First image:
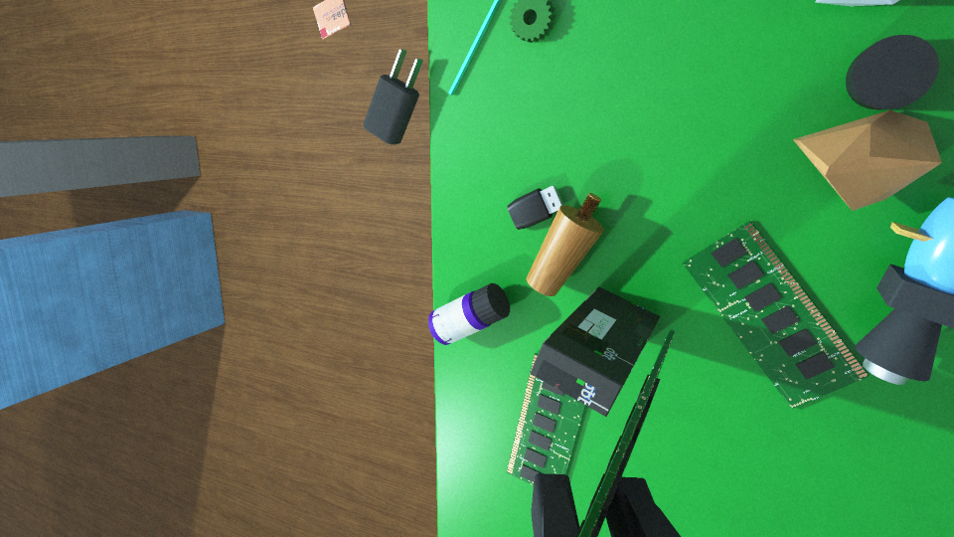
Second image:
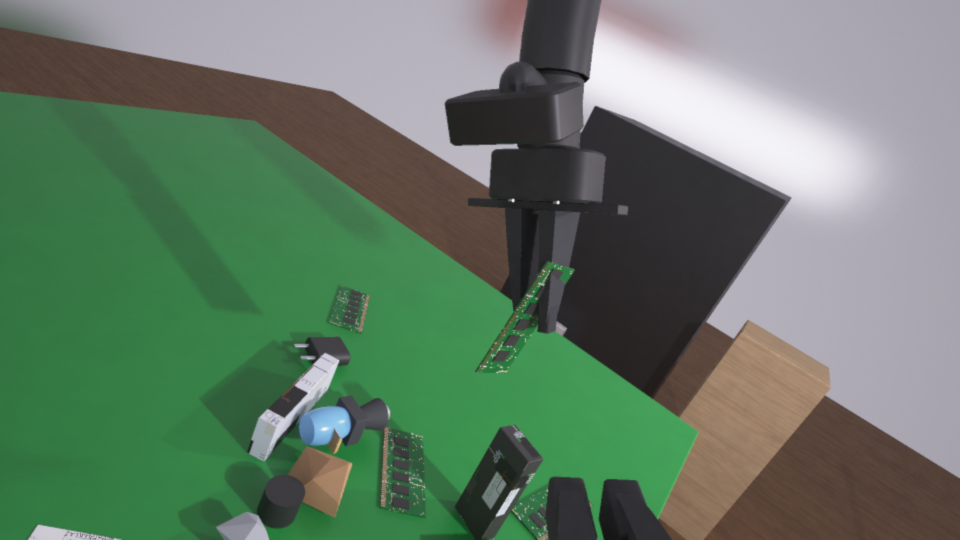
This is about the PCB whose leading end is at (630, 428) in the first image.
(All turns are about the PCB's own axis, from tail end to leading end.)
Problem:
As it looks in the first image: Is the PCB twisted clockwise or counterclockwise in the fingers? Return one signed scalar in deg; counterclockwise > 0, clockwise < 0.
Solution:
-28

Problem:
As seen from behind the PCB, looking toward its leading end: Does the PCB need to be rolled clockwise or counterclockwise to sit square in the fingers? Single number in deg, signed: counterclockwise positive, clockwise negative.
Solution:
-28

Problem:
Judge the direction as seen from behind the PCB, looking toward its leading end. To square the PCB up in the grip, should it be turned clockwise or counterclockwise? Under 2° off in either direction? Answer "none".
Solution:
Clockwise
